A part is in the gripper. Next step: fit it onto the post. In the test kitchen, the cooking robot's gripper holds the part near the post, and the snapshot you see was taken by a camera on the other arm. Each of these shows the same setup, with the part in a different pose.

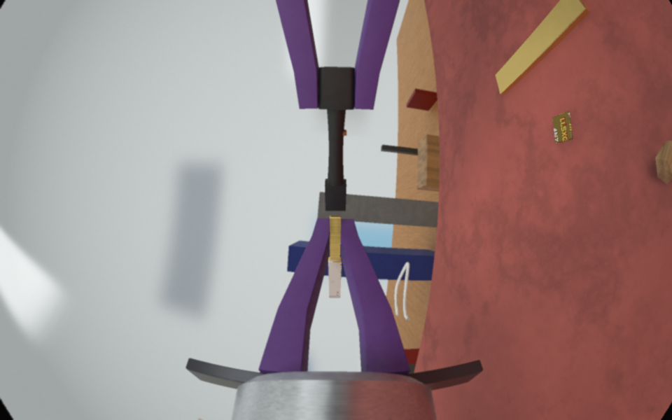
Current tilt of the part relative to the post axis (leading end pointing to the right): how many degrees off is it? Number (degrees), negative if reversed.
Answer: 0
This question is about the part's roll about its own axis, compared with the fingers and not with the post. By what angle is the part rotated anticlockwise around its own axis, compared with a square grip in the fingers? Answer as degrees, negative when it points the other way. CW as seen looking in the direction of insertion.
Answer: 0
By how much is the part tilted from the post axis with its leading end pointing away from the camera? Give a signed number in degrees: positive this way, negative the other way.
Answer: 0
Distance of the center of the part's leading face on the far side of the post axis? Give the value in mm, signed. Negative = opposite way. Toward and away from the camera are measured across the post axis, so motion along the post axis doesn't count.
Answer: 0.0
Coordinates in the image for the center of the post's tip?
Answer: [335, 216]
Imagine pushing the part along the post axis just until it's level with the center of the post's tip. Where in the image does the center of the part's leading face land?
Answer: [335, 216]

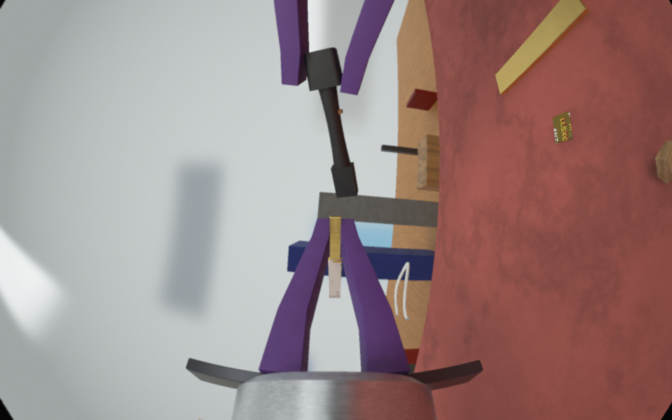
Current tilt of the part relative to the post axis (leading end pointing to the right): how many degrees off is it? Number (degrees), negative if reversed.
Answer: +11
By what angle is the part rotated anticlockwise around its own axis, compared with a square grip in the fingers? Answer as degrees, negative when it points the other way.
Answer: -1
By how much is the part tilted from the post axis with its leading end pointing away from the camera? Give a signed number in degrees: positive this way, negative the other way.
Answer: -8
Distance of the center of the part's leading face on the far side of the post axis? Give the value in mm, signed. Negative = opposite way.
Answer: -0.3
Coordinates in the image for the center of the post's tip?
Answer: [335, 216]
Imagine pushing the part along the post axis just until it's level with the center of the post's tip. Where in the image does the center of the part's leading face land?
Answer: [346, 217]

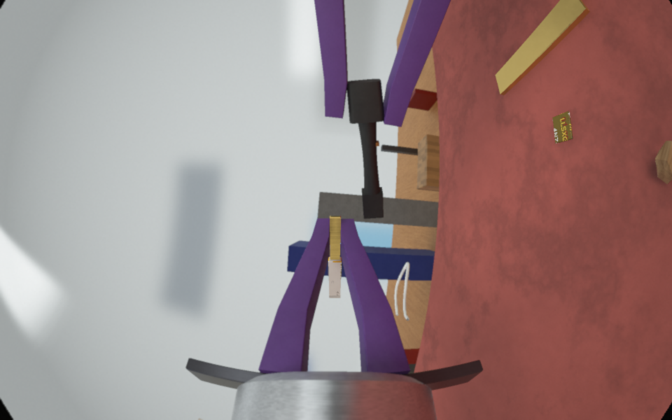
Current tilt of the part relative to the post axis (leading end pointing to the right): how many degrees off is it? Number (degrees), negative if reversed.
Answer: +8
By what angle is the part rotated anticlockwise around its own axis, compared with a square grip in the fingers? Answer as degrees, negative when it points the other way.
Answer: 0
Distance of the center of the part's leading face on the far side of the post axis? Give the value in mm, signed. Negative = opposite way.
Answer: +2.6
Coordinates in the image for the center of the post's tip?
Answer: [335, 216]
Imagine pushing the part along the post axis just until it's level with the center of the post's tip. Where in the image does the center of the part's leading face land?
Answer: [373, 216]

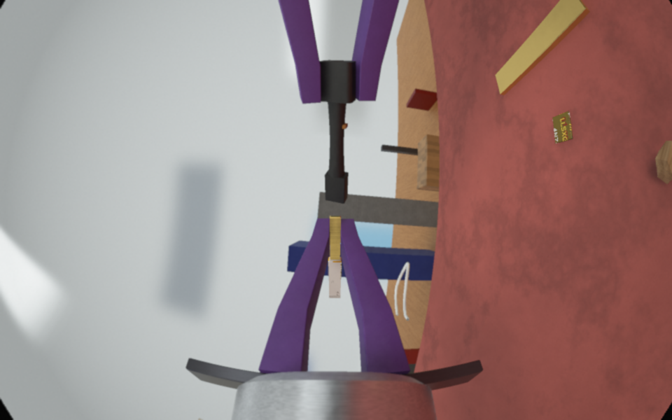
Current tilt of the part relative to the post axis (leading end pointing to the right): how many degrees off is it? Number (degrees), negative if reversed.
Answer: 0
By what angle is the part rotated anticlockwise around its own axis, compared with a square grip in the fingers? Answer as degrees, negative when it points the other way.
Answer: -30
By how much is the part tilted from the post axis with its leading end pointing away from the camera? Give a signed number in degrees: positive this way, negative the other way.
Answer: +2
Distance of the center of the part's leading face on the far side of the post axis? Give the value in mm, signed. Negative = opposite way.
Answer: +5.2
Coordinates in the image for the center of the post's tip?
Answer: [335, 216]
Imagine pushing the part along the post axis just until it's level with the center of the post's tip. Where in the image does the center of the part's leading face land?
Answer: [336, 211]

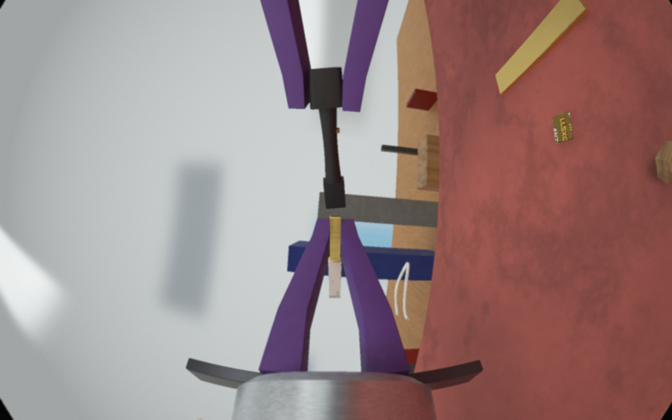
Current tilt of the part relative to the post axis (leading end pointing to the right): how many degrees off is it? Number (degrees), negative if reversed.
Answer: +4
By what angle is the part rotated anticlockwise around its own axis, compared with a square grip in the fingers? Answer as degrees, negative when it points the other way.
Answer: +11
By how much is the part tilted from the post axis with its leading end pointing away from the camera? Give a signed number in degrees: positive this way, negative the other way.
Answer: -1
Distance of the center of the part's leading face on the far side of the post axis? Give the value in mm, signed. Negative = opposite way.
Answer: +3.3
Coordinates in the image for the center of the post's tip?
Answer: [335, 216]
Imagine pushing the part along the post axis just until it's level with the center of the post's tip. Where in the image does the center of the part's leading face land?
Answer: [335, 213]

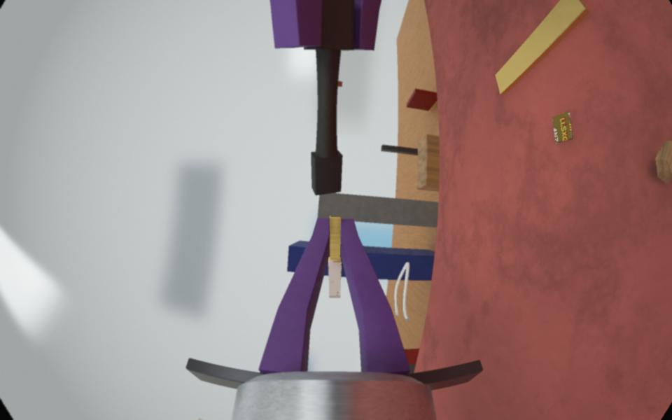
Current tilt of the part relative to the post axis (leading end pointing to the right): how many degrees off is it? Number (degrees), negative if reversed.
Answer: -1
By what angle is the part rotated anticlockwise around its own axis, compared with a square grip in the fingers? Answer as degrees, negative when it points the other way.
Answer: -24
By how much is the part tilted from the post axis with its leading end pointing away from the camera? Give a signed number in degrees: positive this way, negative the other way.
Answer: -1
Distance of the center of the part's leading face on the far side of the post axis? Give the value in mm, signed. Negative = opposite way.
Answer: -25.8
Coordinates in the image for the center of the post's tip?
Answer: [335, 216]
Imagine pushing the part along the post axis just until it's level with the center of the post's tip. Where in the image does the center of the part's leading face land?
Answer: [327, 244]
